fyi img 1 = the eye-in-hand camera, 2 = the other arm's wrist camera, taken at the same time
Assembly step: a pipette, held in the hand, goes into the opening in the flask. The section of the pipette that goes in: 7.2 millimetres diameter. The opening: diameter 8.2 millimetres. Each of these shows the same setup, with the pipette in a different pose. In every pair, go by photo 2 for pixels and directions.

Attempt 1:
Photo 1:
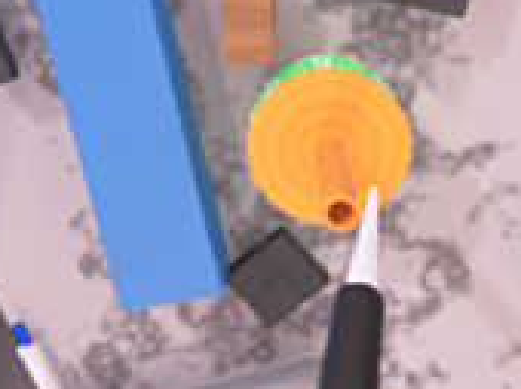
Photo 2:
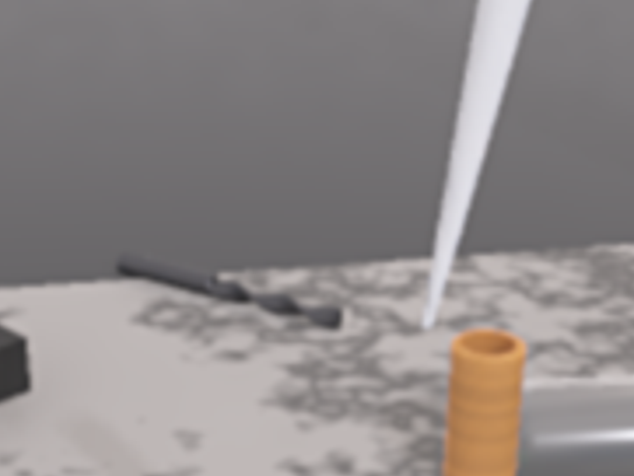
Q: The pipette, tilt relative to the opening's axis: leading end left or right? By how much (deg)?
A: left, 9.7°
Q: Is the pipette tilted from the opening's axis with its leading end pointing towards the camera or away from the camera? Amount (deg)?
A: towards, 3.4°
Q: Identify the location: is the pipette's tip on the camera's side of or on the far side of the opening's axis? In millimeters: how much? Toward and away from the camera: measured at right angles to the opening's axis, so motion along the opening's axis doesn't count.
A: camera's side, 9.3 mm
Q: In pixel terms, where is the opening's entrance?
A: [488, 343]

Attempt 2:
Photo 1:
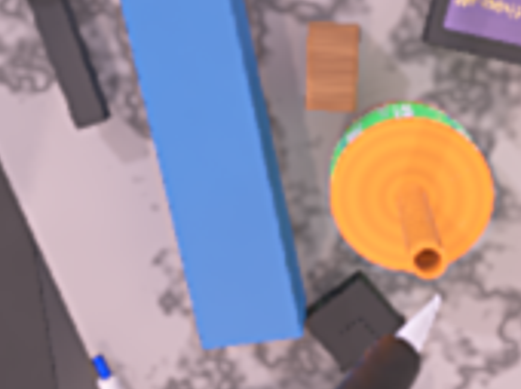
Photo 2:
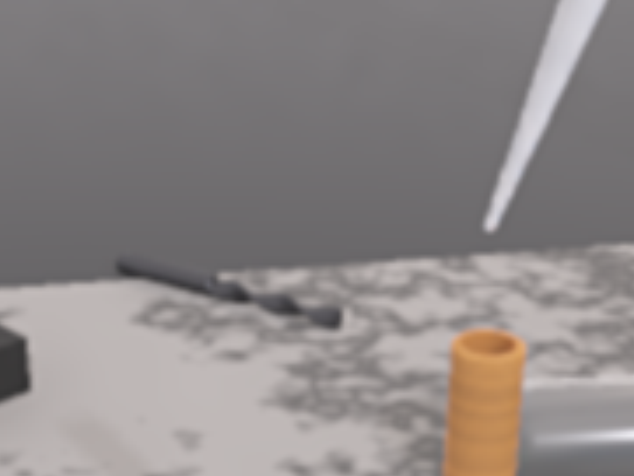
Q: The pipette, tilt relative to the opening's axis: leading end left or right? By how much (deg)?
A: left, 15.6°
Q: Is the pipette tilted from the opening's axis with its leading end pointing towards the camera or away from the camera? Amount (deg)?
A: away, 12.5°
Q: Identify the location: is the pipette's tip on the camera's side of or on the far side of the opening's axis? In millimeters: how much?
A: far side, 3.5 mm
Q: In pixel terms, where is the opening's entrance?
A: [488, 343]

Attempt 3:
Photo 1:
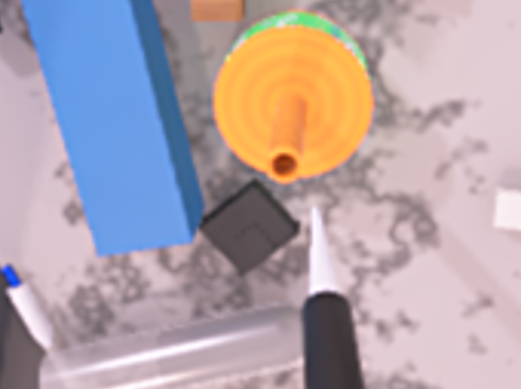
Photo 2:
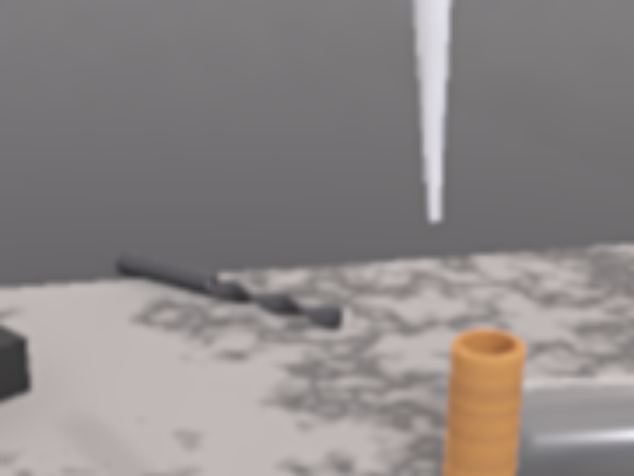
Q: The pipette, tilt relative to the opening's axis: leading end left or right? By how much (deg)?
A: right, 3.2°
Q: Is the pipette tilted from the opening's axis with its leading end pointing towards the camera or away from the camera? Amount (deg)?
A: away, 2.8°
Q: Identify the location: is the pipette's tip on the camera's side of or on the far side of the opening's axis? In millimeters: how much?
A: far side, 6.7 mm
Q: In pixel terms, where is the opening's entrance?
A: [488, 343]
